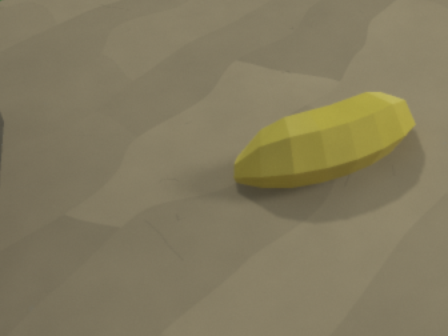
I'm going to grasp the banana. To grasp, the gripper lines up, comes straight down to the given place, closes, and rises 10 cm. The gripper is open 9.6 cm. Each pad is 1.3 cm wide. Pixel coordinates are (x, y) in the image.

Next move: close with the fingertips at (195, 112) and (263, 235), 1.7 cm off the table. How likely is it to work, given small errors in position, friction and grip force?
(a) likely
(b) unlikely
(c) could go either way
b
